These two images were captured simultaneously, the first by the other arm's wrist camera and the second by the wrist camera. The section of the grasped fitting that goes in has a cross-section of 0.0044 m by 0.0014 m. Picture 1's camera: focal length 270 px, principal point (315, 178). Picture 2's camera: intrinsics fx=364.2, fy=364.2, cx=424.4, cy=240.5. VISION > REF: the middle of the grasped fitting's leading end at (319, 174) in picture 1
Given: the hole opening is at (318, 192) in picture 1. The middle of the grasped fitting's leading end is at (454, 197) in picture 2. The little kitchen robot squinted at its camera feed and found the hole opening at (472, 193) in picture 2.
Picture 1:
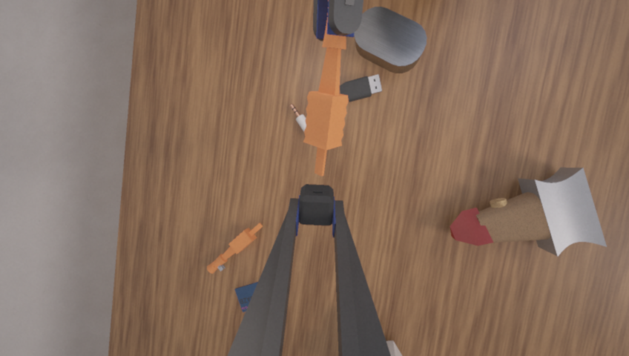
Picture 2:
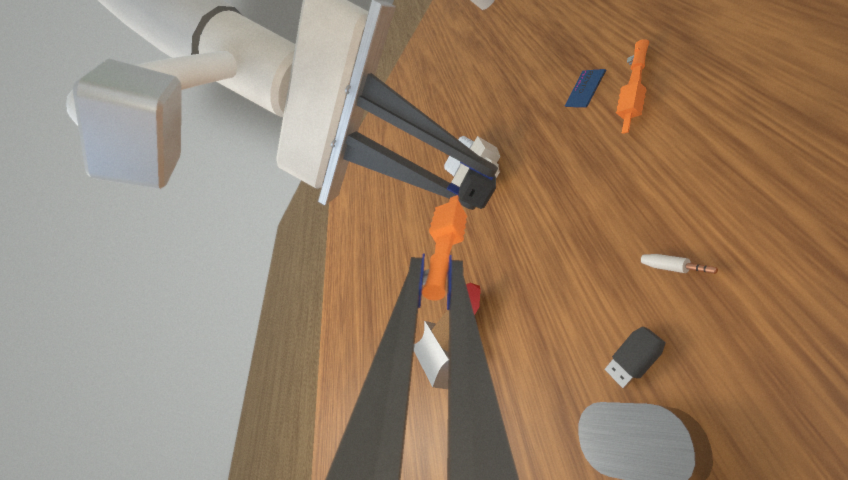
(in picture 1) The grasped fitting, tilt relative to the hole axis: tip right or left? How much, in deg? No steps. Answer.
left, 3°

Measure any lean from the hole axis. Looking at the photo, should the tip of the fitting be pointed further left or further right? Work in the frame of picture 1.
It should be pointed further right.

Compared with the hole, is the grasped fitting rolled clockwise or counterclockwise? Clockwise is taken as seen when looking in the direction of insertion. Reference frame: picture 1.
clockwise

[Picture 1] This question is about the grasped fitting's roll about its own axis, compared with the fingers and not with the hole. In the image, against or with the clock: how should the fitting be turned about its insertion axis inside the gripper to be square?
with the clock

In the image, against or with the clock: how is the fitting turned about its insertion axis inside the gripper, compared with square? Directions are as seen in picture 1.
against the clock

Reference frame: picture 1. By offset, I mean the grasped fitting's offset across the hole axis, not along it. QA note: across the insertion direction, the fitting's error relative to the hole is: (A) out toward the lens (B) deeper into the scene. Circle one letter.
A

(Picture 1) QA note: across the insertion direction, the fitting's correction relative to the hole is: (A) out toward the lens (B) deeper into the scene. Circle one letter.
B
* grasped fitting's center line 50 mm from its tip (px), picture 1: (333, 53)
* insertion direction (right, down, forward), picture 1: [-0.04, 0.90, 0.43]
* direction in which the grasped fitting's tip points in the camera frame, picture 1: [-0.10, 0.90, 0.42]
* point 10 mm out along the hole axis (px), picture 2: (471, 201)
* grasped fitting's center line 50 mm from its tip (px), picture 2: (441, 257)
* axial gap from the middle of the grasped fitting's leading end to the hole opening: 14.3 mm
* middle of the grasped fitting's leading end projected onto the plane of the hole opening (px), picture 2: (456, 185)
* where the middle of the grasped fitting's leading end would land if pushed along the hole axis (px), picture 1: (317, 201)

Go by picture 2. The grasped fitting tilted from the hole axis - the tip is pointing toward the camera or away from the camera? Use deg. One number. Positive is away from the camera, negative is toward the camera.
-3

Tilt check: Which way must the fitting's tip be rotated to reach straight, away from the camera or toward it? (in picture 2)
The tip must be rotated 3° away from the camera.
